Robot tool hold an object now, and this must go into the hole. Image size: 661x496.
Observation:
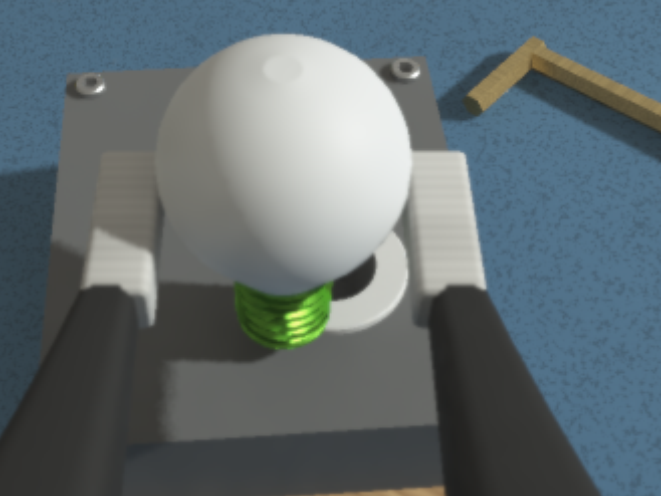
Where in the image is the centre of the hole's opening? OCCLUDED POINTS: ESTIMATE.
[329, 262]

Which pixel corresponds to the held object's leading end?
[283, 311]

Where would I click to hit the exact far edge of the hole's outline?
[330, 226]

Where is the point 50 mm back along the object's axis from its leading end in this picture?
[283, 109]

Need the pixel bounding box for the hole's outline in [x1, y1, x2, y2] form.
[283, 226, 376, 301]

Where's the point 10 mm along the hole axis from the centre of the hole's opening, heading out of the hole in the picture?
[331, 229]

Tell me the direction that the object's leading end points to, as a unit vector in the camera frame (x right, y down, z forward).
[0.00, 0.66, 0.76]

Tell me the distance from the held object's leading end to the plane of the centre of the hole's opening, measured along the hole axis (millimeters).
3 mm

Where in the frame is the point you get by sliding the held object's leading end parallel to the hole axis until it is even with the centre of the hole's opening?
[283, 320]

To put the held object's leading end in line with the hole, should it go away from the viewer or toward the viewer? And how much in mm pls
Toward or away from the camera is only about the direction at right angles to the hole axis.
away, 13 mm
